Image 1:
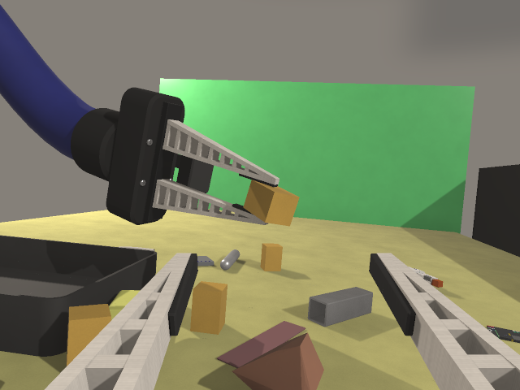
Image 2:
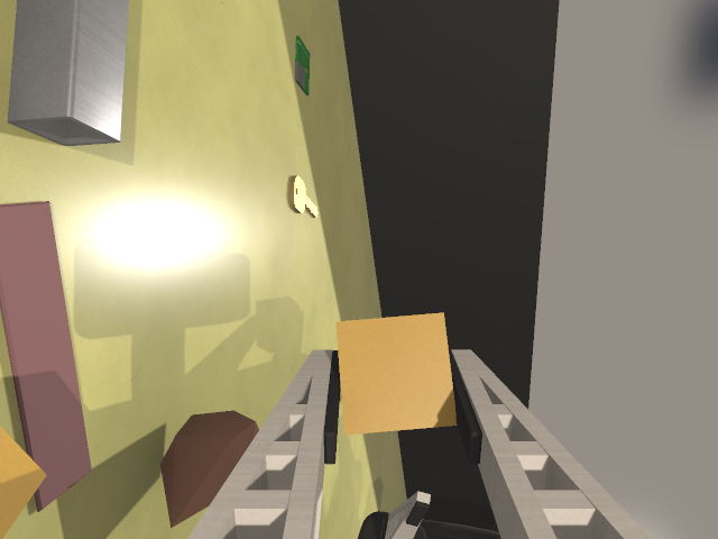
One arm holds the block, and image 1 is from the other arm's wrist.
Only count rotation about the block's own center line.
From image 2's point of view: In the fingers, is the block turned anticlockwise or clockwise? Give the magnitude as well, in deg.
Anticlockwise, 5°
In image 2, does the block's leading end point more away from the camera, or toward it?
Away
